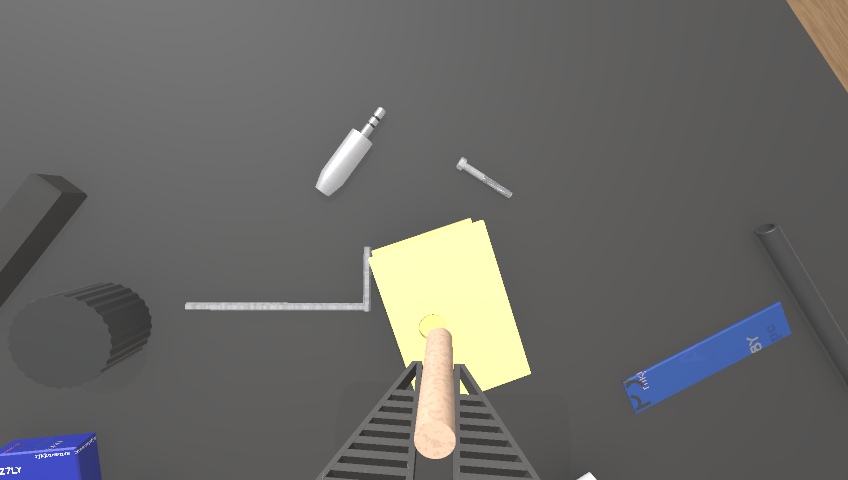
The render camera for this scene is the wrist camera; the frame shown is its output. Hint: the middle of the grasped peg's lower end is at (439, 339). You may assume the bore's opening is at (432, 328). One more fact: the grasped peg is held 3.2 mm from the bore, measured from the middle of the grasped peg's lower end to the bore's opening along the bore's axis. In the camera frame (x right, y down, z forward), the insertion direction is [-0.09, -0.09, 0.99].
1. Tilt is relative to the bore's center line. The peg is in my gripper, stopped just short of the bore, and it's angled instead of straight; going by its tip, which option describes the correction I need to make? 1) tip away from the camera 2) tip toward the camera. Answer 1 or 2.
1
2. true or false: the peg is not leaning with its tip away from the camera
true
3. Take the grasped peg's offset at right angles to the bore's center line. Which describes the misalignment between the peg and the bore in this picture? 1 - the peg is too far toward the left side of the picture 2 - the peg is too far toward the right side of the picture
2
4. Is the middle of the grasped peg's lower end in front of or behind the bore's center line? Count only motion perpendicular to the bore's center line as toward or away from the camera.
Behind
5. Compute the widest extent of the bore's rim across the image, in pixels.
26 px
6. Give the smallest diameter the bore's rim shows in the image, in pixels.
25 px
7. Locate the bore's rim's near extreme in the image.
(428, 316)
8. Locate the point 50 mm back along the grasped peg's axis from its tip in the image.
(435, 429)
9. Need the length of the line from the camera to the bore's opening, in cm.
14.5 cm
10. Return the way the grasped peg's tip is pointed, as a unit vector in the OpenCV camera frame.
[0.06, -0.17, 0.98]
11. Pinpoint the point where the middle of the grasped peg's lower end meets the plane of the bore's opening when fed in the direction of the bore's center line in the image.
(438, 336)
